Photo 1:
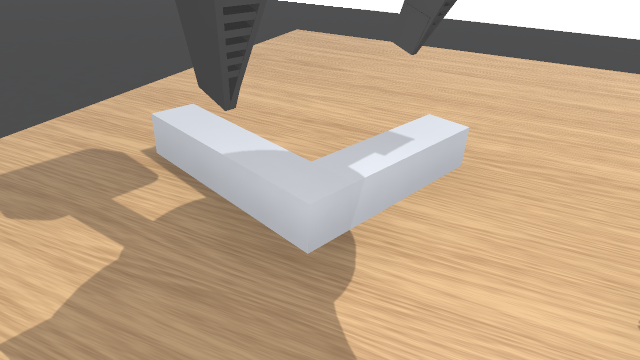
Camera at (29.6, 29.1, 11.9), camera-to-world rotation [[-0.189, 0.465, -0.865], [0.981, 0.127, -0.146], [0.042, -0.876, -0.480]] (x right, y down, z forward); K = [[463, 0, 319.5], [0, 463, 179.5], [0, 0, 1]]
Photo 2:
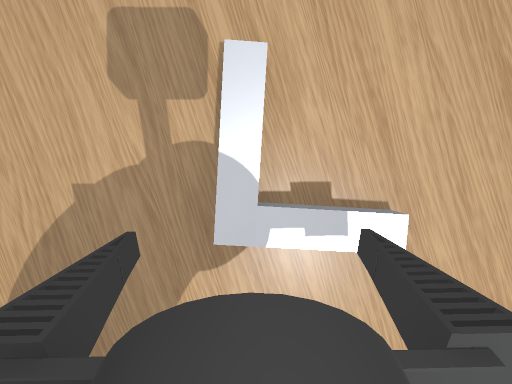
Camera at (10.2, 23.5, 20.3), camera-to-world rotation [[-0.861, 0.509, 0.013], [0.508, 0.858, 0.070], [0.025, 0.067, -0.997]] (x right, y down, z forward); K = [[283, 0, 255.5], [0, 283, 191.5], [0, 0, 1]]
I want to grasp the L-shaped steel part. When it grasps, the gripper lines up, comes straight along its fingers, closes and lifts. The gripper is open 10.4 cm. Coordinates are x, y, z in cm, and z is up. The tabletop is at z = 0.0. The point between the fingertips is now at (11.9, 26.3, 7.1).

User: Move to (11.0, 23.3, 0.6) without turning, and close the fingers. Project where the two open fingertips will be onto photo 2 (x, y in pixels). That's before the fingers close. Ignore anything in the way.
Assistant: (162, 177) and (312, 176)

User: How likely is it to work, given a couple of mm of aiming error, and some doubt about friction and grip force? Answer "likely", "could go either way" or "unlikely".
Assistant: could go either way

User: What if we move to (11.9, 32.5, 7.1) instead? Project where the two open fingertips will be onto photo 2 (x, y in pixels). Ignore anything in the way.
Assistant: (207, 353) and (420, 348)

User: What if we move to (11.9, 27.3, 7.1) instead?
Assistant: (149, 261) and (368, 258)

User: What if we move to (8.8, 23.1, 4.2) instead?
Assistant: (174, 154) and (358, 154)

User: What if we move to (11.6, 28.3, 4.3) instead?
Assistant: (180, 259) and (360, 257)

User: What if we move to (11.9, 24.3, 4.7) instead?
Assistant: (136, 202) and (324, 200)

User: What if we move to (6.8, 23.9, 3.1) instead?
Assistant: (214, 151) and (385, 150)

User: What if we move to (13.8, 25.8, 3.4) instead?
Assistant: (130, 238) and (303, 236)
